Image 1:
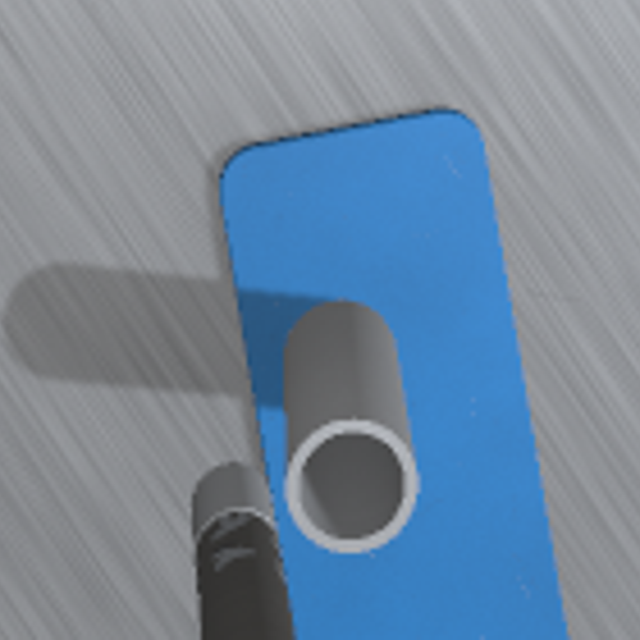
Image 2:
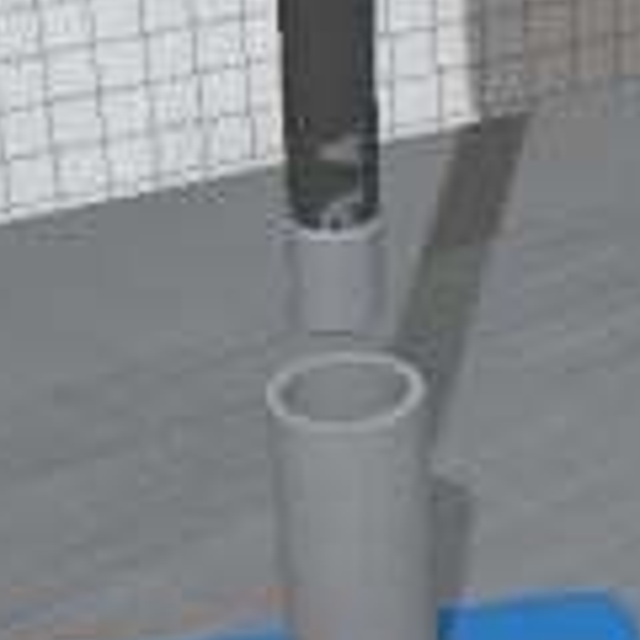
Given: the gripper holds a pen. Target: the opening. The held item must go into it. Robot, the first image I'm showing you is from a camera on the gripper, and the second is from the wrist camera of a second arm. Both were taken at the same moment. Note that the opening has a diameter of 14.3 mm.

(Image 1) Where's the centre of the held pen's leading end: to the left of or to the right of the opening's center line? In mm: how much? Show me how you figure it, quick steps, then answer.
Leading end at (230, 500), opening at (352, 486)
Gap along the axis ≈ 0.7 mm
Pushed straight in, it lands at (230, 497)
Its miss has a component of 121.5 px to the left
Scale that way ≈ 7.56 px/mm
Offset = 121.5 / 7.56 = 16.1 mm
=> 16.1 mm left
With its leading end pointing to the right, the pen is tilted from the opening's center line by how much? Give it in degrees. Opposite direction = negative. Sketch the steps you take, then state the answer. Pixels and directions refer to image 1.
Leading end at (230, 500)
30 mm back along its center line: (245, 621)
If it were straight, that would be at (225, 631)
The difference has a component of 21.1 px to the right
At about 8.7 px/mm, that's 21.1 / 8.7 = 2.4 mm
Its tail end leans asin(2.4 / 30) = 5° that way, so its leading end points to the left
=> -5
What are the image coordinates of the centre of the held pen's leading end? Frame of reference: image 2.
(337, 317)
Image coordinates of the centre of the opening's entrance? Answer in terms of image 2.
(344, 390)
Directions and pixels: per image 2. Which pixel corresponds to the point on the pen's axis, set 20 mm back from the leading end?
(331, 166)
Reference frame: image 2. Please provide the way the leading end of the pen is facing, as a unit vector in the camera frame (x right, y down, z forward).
[0.04, 0.88, 0.48]
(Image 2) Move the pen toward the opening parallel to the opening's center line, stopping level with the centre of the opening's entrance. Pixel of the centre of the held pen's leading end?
(337, 322)
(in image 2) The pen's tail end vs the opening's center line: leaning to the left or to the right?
Right
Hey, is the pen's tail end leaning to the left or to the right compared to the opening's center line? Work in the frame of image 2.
Right
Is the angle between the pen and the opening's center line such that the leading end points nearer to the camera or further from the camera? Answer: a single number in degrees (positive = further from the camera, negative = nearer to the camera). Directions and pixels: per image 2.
5
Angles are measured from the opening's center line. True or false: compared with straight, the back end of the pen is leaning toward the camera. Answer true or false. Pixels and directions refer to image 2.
true
